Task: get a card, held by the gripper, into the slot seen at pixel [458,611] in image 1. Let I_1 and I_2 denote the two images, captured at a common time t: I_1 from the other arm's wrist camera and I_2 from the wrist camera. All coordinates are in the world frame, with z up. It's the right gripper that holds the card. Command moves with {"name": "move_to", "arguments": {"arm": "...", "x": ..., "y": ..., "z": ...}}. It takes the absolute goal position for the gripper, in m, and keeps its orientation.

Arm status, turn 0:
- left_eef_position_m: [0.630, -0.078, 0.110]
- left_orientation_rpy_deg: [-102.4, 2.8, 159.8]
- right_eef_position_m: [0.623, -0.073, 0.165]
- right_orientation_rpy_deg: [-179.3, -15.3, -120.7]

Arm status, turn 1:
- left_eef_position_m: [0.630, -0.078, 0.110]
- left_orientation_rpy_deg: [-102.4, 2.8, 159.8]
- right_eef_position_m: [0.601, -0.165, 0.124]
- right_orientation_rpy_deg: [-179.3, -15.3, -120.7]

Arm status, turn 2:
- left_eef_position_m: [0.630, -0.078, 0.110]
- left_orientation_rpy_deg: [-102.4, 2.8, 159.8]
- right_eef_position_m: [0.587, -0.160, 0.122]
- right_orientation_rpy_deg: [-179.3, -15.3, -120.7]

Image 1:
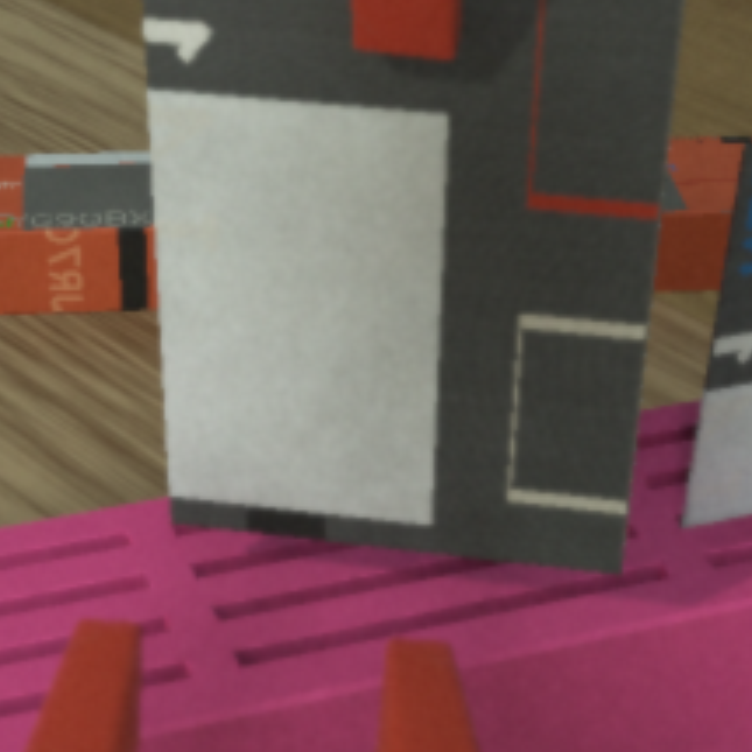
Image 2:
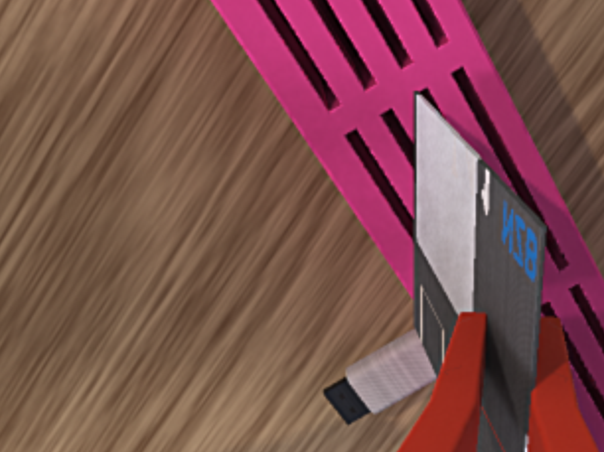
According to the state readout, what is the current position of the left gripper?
[0.630, -0.078, 0.110]
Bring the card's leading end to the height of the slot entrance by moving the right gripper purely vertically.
{"name": "move_to", "arguments": {"arm": "right", "x": 0.587, "y": -0.160, "z": 0.113}}
